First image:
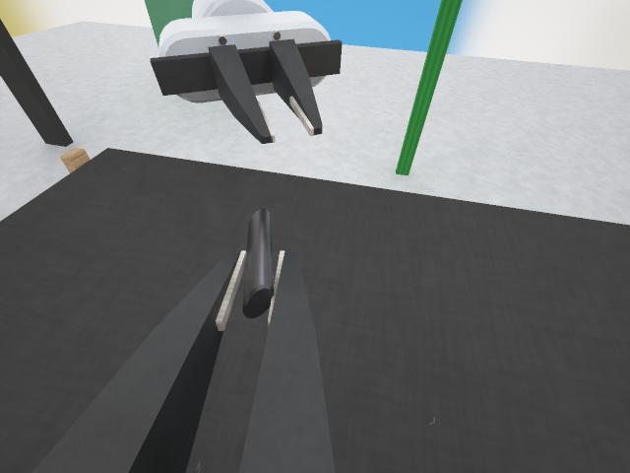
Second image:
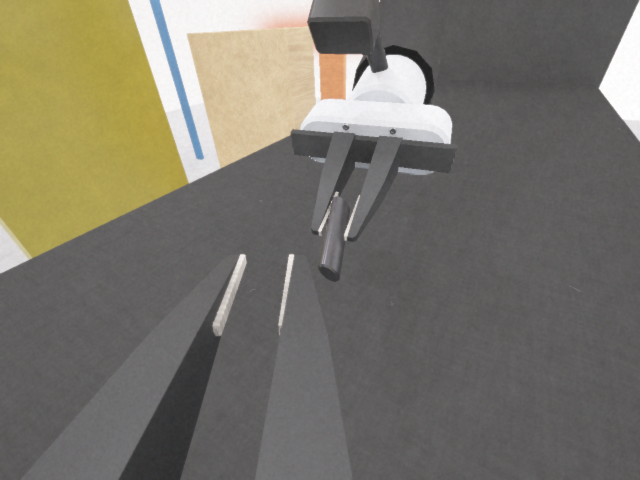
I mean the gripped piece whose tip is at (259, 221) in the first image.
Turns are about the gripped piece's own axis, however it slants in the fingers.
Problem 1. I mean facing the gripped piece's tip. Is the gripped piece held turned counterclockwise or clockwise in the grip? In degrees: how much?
29° counterclockwise
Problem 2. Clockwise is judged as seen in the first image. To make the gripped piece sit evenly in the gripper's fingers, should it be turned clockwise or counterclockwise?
Counterclockwise
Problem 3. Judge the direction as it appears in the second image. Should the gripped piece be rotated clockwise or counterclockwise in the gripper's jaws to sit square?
Clockwise
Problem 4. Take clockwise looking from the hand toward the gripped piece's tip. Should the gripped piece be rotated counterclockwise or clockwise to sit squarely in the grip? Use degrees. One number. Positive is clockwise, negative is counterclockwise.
-29
